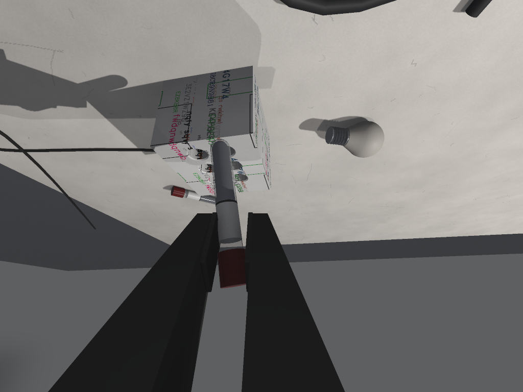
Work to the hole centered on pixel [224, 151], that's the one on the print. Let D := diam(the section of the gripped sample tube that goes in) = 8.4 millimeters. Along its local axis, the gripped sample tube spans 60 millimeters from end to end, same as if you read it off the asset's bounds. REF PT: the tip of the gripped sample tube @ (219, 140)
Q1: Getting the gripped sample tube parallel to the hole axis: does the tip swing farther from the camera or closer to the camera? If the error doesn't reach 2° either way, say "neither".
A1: neither
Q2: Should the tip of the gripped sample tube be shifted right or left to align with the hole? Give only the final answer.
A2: Right
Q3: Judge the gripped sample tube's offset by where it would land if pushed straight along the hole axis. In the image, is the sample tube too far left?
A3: Yes
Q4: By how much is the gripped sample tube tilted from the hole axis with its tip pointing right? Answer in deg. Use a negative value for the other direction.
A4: -8
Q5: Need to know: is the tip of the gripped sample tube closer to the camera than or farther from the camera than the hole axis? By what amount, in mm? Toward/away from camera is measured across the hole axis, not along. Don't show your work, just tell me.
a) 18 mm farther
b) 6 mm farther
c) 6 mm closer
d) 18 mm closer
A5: d
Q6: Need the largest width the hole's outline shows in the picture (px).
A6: 20
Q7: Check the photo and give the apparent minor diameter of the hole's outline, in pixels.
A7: 11
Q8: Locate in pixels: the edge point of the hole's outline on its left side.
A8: (214, 151)
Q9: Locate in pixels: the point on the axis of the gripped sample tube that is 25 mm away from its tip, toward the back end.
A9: (225, 192)
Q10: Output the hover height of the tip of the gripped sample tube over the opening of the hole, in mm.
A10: 7
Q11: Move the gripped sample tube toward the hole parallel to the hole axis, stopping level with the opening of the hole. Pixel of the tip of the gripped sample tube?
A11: (220, 128)
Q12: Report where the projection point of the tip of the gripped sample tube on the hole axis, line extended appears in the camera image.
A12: (224, 162)
